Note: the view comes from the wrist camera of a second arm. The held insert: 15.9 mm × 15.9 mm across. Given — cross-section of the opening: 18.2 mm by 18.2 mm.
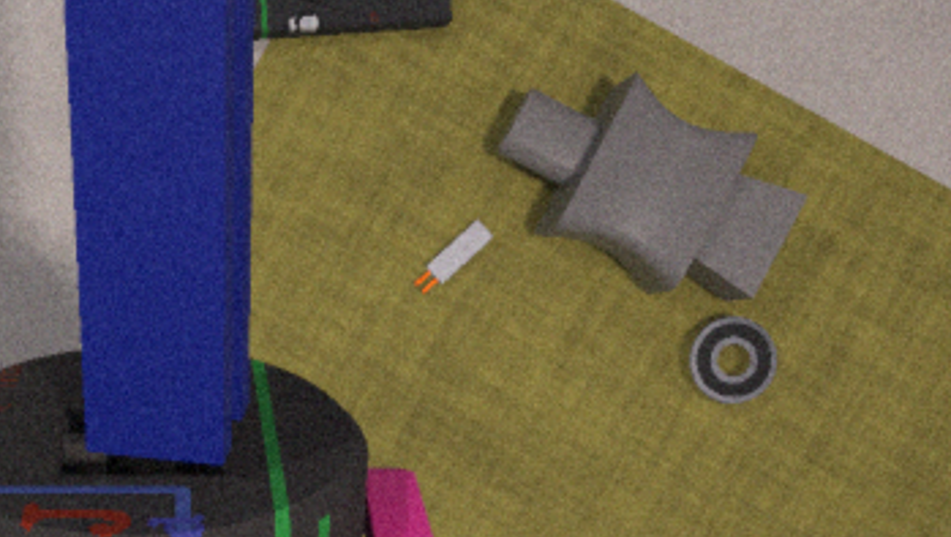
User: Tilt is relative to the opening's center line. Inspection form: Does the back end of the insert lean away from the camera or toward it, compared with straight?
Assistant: The back end leans 2° toward the camera.

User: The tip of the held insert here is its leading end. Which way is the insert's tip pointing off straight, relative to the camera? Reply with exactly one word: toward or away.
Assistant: away

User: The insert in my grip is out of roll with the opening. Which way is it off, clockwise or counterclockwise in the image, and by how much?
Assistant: Clockwise, by 13°.

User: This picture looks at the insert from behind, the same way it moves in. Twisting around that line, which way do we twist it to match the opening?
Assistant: Counterclockwise.

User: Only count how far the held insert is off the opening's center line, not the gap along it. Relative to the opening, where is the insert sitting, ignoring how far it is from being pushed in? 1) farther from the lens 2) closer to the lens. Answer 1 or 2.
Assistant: 2

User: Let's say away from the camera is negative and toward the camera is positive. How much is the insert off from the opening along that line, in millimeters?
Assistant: +2.7 mm

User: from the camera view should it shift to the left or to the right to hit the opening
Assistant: to the left
